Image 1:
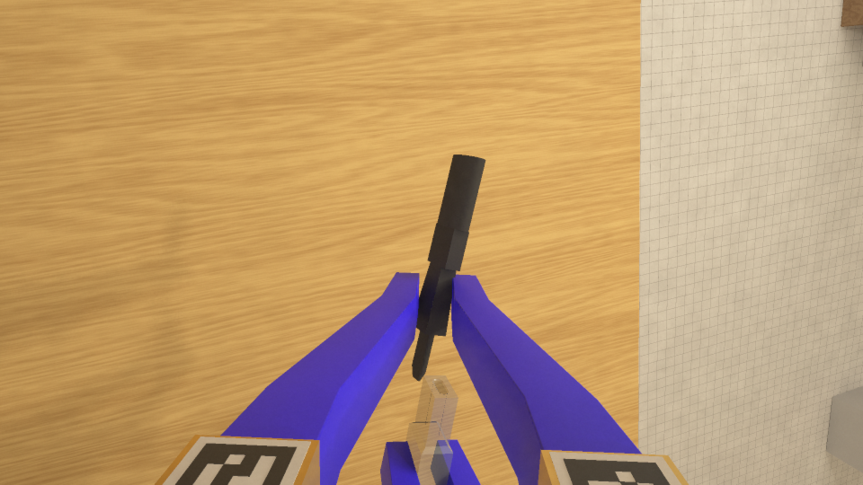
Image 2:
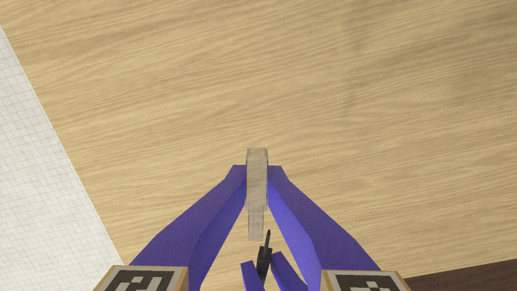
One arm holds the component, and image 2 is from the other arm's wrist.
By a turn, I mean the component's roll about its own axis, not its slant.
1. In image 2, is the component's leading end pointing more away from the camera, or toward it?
toward

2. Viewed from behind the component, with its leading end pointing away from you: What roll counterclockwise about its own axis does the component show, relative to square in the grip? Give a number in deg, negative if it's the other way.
28

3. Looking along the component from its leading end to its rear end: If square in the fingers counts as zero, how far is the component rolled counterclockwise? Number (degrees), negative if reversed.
-28
